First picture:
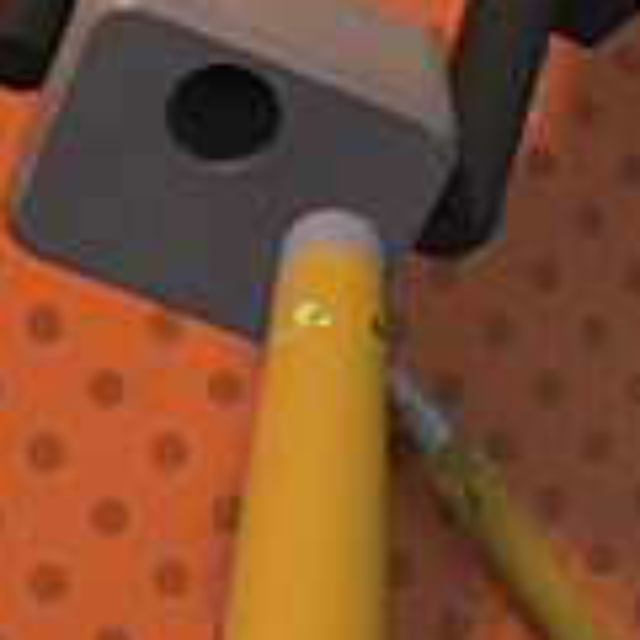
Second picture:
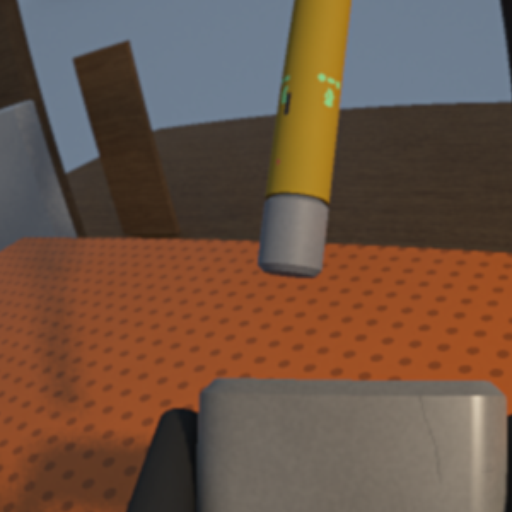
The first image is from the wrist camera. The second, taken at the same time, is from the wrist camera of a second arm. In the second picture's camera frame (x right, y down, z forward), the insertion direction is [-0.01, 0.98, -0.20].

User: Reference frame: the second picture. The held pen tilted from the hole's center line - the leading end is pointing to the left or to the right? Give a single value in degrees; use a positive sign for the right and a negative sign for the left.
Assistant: -5

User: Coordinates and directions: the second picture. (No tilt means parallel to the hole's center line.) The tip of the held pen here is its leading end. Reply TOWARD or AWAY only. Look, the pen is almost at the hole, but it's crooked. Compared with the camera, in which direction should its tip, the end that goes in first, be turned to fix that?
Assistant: TOWARD

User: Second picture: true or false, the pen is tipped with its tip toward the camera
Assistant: false

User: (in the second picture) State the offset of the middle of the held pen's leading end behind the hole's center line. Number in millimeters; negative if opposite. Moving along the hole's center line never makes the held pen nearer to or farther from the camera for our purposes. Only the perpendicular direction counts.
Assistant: 3

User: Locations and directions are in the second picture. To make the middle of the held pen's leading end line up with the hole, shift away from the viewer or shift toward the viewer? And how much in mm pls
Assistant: Toward, 3 mm

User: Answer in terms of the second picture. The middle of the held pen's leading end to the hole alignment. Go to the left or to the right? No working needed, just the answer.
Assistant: Right
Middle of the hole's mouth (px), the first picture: [223, 117]
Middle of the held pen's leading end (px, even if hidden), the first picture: [332, 256]
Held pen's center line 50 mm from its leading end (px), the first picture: [316, 478]
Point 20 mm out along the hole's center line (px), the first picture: [213, 202]
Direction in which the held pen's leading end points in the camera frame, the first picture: [0.06, -0.39, 0.92]
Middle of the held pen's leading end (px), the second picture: [288, 274]
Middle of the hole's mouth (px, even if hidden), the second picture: [375, 384]
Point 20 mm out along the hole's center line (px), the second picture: [375, 252]
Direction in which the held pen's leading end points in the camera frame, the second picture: [-0.10, 0.99, -0.06]
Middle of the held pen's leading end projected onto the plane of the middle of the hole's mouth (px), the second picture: [285, 383]
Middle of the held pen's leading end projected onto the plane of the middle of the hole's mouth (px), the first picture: [332, 181]

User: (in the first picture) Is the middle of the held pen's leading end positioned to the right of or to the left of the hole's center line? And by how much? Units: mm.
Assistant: Right, 12 mm

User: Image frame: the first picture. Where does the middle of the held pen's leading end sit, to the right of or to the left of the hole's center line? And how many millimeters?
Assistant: Right, 12 mm
